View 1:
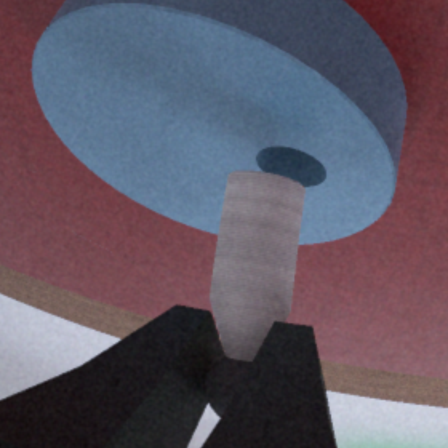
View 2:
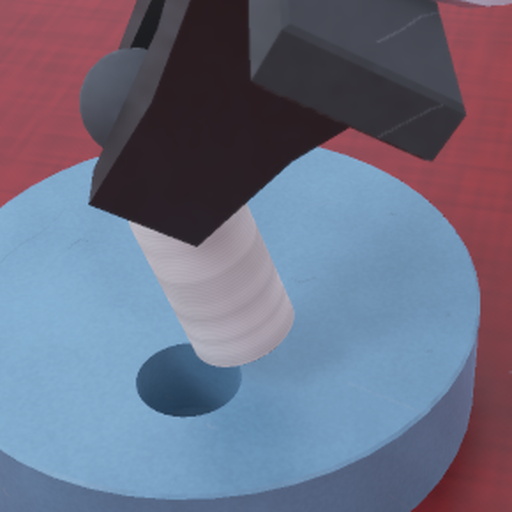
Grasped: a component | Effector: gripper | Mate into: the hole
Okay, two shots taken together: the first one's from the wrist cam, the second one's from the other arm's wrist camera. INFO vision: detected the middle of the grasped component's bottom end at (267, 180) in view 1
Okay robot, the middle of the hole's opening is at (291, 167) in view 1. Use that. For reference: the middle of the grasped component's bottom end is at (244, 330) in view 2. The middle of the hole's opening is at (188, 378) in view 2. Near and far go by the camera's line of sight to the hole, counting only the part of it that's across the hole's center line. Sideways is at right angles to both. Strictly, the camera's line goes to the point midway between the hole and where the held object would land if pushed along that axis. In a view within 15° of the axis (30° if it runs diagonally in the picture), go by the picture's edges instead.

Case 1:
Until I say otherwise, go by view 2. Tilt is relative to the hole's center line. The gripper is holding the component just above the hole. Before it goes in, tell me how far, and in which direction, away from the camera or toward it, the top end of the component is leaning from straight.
2 degrees, away from the camera
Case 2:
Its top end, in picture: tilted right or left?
left
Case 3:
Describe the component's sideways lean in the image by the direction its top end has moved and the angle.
Left, 17°
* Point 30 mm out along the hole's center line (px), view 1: (257, 304)
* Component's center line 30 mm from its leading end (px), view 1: (246, 341)
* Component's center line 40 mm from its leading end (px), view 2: (132, 97)
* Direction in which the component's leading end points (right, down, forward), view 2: [0.32, 0.74, 0.60]
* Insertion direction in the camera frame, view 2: [0.02, 0.78, 0.63]
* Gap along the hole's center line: 9 mm
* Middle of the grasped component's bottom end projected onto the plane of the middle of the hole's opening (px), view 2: (247, 374)
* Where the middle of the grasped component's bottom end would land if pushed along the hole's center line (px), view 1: (278, 143)
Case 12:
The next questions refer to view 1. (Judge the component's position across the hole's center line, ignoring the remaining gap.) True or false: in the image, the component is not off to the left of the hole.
False
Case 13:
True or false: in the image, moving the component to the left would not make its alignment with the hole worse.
False
